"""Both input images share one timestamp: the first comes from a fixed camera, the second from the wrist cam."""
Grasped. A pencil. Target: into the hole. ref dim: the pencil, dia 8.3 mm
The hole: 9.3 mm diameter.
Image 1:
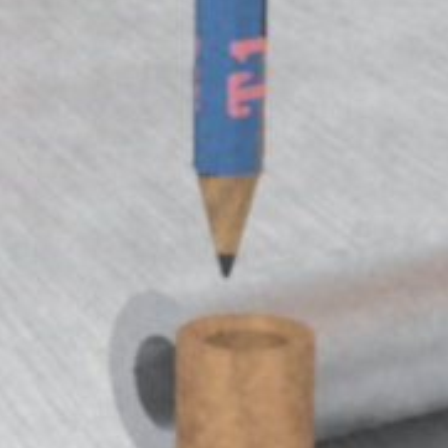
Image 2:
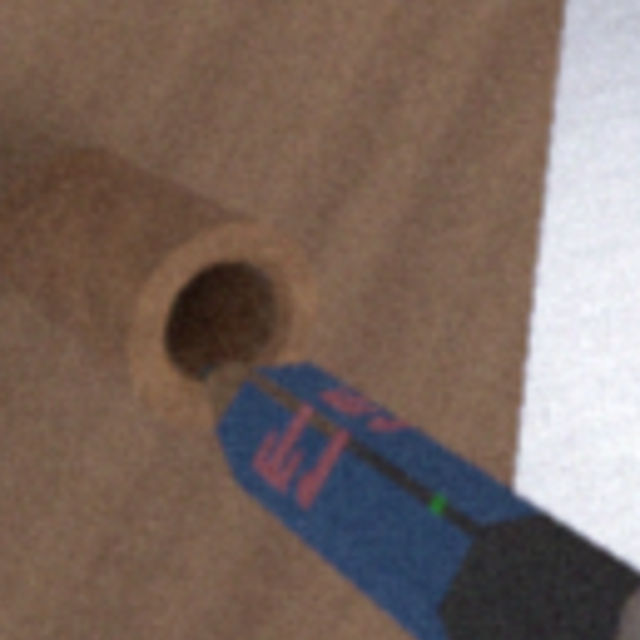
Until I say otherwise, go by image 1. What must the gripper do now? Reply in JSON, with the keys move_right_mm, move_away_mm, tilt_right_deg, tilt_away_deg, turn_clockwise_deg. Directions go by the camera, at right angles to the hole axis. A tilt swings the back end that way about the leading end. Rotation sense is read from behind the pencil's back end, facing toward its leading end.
{"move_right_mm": 2.3, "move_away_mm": -3.1, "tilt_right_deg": 0, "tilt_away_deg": 0, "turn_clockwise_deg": 0}

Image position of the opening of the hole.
(246, 334)

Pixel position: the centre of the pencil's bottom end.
(226, 277)

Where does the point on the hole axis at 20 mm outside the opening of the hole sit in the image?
(249, 156)

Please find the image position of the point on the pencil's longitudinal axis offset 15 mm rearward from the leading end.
(228, 144)

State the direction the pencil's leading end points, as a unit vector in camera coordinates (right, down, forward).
[0.00, 0.94, 0.34]

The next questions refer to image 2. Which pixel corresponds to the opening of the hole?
(226, 323)

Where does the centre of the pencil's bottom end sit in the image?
(206, 371)

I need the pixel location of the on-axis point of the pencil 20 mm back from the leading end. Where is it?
(322, 457)

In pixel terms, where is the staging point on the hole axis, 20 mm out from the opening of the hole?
(338, 395)

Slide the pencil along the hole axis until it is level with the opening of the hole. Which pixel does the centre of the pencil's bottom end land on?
(180, 352)

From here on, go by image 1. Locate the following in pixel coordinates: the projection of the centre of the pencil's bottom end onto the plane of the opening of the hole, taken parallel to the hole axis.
(225, 325)

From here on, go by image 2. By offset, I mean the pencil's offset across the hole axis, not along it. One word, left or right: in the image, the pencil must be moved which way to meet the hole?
right

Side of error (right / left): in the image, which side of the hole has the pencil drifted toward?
Left

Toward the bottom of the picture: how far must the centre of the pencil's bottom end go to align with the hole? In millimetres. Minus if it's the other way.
-1
